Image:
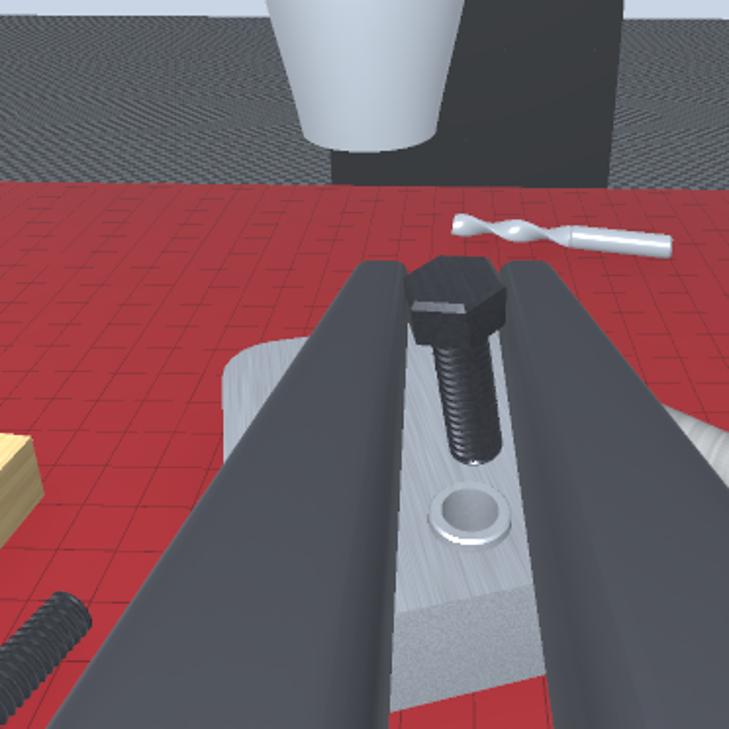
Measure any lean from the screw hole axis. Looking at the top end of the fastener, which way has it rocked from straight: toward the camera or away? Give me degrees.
Toward the camera, 4°
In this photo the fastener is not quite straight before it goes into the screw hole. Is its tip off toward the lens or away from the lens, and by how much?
Away from the lens, 4°
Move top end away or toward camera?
away
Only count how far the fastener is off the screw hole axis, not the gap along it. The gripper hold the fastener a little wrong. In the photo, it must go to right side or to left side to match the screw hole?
Left side
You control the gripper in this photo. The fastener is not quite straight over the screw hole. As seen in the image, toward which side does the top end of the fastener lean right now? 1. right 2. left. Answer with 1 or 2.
2
